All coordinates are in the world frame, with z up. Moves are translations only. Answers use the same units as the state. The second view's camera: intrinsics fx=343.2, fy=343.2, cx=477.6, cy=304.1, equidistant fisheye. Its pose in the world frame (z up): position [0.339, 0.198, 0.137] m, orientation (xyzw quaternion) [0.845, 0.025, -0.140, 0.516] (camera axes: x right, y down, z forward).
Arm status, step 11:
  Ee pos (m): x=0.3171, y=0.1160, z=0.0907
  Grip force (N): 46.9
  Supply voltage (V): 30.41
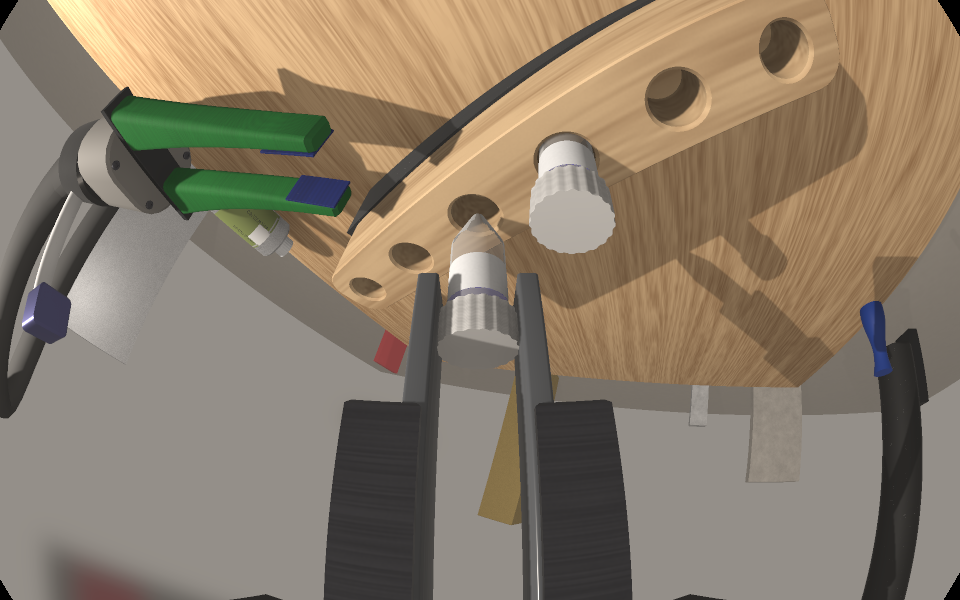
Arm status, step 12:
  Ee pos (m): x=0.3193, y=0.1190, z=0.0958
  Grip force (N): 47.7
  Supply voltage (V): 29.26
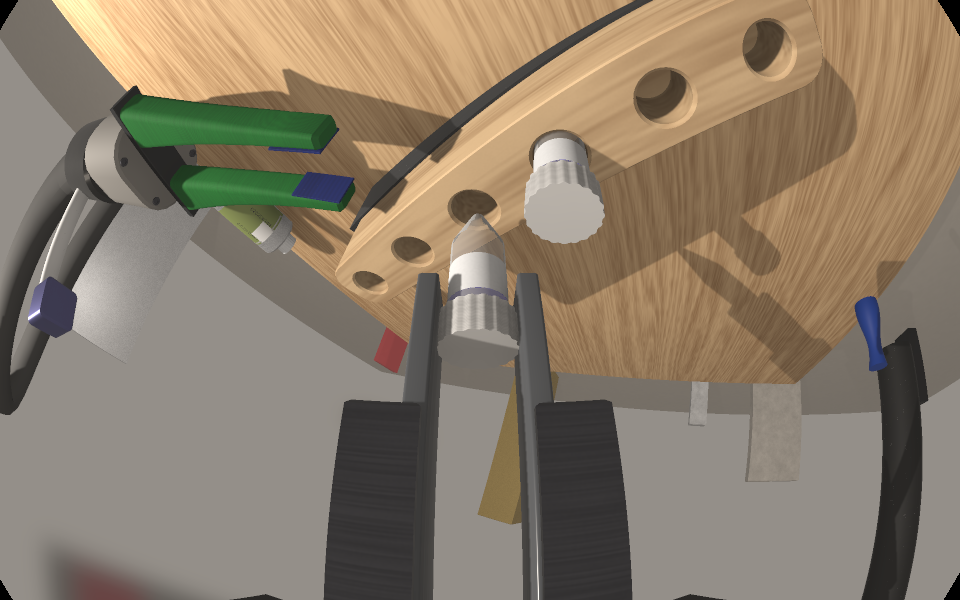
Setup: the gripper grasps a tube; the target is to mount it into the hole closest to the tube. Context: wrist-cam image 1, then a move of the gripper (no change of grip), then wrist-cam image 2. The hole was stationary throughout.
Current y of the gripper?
0.1190 m
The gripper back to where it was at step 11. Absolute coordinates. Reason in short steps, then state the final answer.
Now at x=0.3193, y=0.1190, z=0.0958
Move by x=-0.0022, y=-0.0030, z=-0.0051
x: 0.3193 - 0.0022 = 0.3171
y: 0.1190 - 0.0030 = 0.1160
z: 0.0958 - 0.0051 = 0.0907
So: x=0.3171, y=0.1160, z=0.0907
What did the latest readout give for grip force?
47.7 N
